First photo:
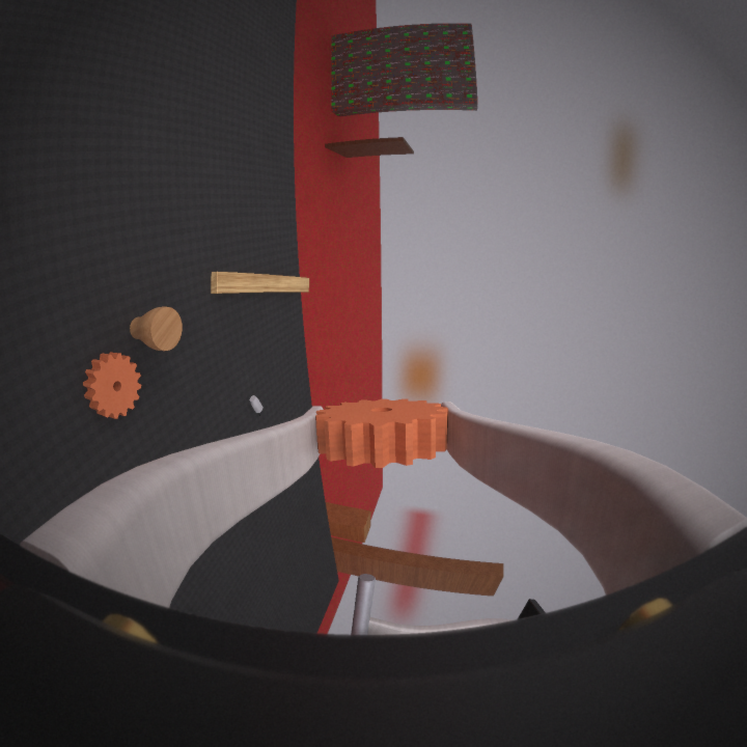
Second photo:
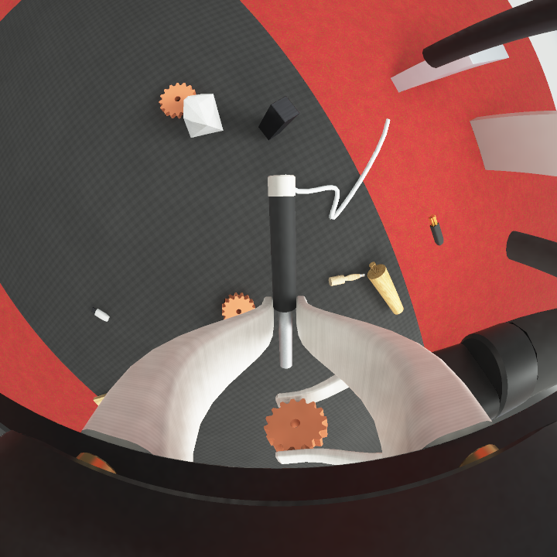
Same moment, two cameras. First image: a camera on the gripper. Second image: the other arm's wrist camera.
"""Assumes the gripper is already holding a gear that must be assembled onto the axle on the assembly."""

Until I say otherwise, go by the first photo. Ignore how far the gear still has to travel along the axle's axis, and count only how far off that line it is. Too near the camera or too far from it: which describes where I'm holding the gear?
Too near the camera.
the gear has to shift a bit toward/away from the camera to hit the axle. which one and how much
away, 5.5 mm
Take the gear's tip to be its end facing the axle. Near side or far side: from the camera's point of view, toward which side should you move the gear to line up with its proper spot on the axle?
Far side
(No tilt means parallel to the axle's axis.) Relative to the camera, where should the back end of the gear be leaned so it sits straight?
Away from the camera
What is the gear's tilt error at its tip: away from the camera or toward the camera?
The tip is off by 10° away from the camera.
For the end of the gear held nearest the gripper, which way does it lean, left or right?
left
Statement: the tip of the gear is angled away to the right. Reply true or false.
true
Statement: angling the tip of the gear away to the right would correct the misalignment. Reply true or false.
false
